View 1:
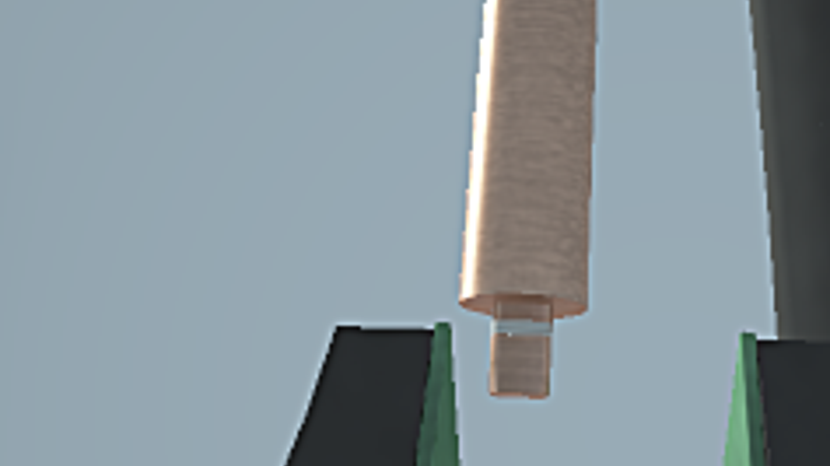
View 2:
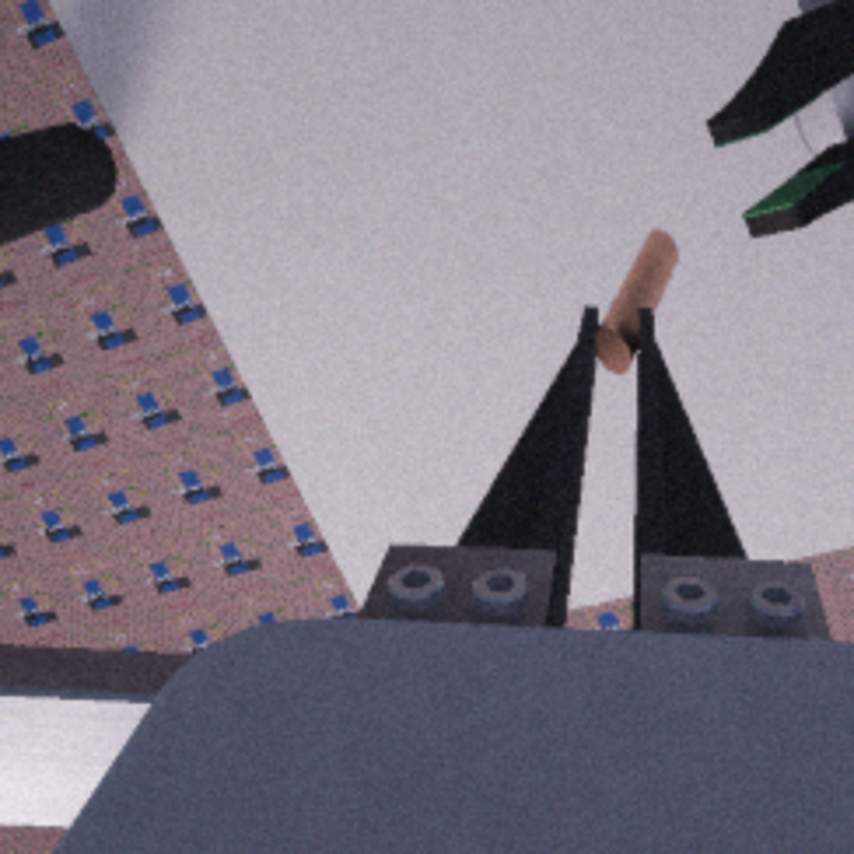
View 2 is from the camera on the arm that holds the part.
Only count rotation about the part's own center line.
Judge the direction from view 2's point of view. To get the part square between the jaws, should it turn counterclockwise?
No
